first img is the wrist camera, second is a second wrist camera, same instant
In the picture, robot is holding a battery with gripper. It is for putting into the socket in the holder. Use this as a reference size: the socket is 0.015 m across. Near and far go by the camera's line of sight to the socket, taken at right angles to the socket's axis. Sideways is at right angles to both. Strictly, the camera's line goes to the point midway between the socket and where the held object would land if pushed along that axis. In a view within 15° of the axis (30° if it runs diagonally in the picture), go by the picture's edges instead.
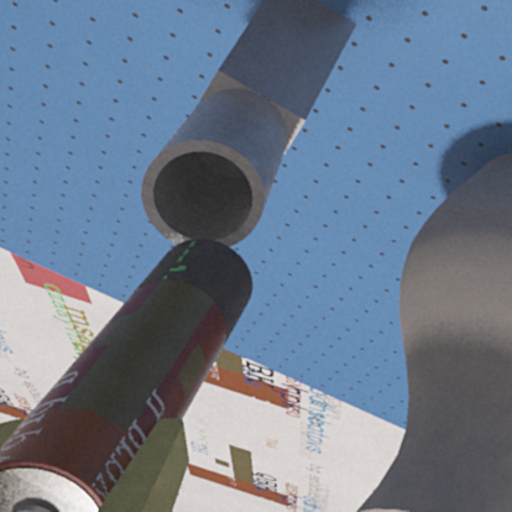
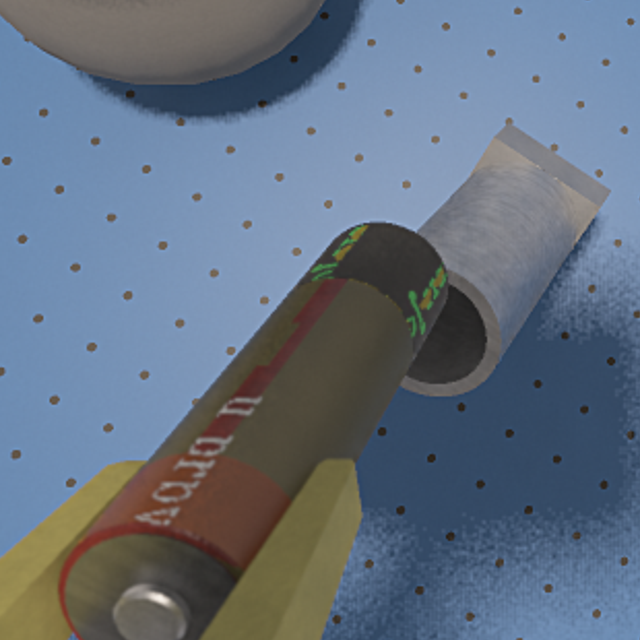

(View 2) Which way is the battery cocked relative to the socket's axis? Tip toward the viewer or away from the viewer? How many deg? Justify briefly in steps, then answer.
Tip at (386, 278)
50 mm back along its center line: (157, 609)
If it were straight, that would be at (75, 607)
The difference has a component of 41.2 px toward the viewer
At about 10.02 px/mm, that's 41.2 / 10.02 = 4.1 mm
Its back end leans asin(4.1 / 50) = 5° that way, so its tip points away from the viewer
Final answer: Away, 5 degrees

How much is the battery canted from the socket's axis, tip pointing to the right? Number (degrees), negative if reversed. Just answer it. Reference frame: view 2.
-5

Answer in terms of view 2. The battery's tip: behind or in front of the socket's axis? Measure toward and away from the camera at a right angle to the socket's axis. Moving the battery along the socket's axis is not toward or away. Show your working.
View 2: tip at (386, 278), socket at (427, 330)
View 1: tip at (206, 280), socket at (203, 196)
Let g be the gap along the axis, d the offset away from view 2's camera, and s the offset to the right in view 2
s ≈ -7.7 mm
In view 2 it looks -1.9 mm out along the axis: 0.62 g + 0.78 d + 0.03 s = -1.9
In view 1 it looks 10.9 mm out along the axis: 0.41 g - 0.9 d - 0.14 s = 10.9
Solving: g = 7.0 mm, d = -7.7 mm
Final answer: In front
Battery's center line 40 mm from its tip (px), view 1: (84, 454)
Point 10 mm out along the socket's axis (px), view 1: (189, 222)
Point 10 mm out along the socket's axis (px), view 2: (391, 376)
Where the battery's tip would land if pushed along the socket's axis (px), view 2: (412, 250)
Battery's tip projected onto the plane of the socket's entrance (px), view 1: (215, 259)

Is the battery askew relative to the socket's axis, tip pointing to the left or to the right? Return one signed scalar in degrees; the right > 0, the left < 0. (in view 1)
6

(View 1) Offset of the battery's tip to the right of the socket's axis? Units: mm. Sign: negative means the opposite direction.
6.0

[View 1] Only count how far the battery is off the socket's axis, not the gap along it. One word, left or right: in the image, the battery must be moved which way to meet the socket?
left
